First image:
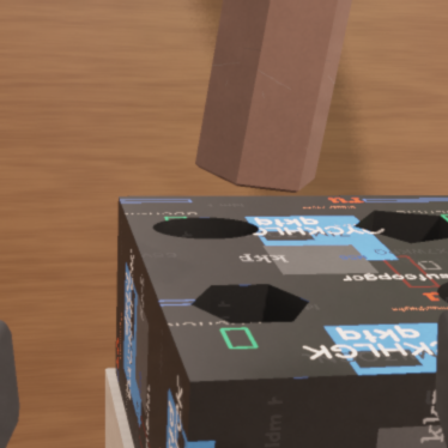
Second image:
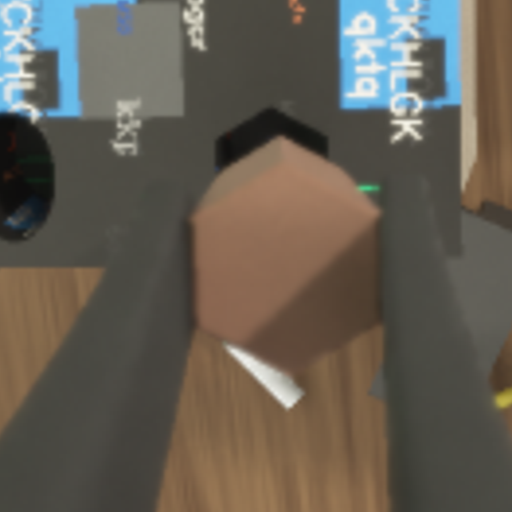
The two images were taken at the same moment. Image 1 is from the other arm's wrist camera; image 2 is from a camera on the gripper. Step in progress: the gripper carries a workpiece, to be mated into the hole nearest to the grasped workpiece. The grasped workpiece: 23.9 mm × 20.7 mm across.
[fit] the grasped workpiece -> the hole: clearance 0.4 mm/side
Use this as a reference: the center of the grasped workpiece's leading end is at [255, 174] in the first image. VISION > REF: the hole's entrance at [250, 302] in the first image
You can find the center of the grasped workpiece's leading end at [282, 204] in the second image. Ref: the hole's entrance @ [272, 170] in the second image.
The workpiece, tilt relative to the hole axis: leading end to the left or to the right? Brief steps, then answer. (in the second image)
Leading end at [282, 204]
50 mm back along its center line: [284, 233]
If it were straight, that would be at [270, 276]
The difference has a component of 13.6 px to the right
At about 7.32 px/mm, that's 13.6 / 7.32 = 1.9 mm
Its tail end leans asin(1.9 / 50) = 2° that way, so its leading end points to the left
Answer: left
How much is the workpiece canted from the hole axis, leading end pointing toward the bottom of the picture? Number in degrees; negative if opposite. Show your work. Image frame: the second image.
Leading end at [282, 204]
50 mm back along its center line: [284, 233]
If it were straight, that would be at [270, 276]
The difference has a component of 42.5 px toward the top of the picture
At about 7.06 px/mm, that's 42.5 / 7.06 = 6.0 mm
Its tail end leans asin(6.0 / 50) = 7° that way, so its leading end points toward the bottom of the picture
Answer: 7
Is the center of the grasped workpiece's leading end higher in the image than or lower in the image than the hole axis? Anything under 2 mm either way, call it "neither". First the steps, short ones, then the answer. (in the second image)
Leading end at [282, 204], hole at [272, 170]
Gap along the axis ≈ 27.5 mm
Pushed straight in, it lands at [286, 176]
Its miss has a component of 6.4 px toward the bottom of the picture
Scale that way ≈ 5.14 px/mm
Offset = 6.4 / 5.14 = 1.2 mm
Answer: neither
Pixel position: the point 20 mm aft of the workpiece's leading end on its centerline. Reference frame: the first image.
[274, 71]
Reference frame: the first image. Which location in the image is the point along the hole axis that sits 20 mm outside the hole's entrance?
[256, 207]
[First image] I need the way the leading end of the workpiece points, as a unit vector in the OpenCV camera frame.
[-0.18, 0.92, 0.35]
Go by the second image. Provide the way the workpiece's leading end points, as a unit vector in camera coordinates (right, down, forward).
[-0.04, -0.04, 1.00]
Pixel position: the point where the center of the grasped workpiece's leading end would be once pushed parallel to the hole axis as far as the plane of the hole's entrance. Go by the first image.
[247, 307]
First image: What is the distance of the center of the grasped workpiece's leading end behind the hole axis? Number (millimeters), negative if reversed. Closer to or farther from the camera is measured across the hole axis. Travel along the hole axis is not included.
-2.9
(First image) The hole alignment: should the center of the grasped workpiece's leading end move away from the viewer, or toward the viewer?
away
